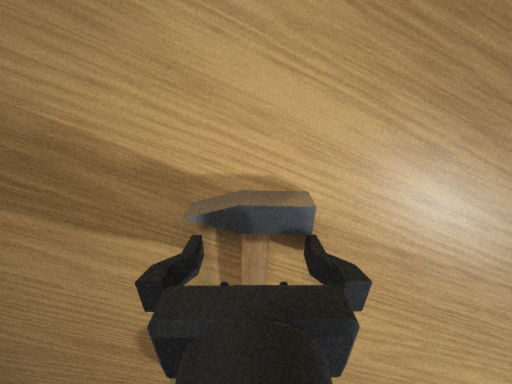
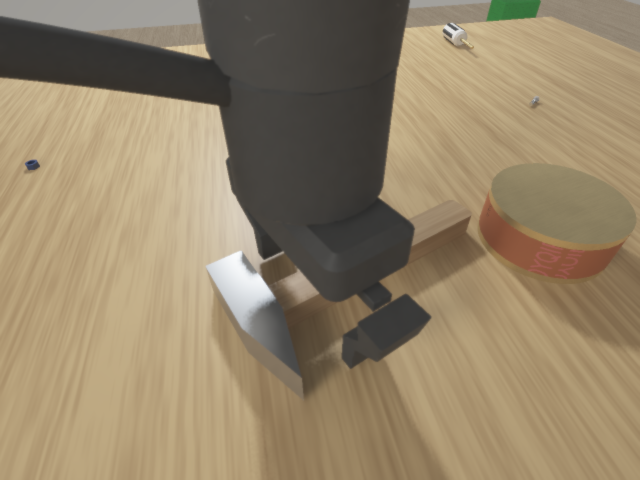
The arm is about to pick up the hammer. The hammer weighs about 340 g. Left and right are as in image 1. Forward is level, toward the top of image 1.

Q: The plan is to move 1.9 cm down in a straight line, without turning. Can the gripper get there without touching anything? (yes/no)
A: no
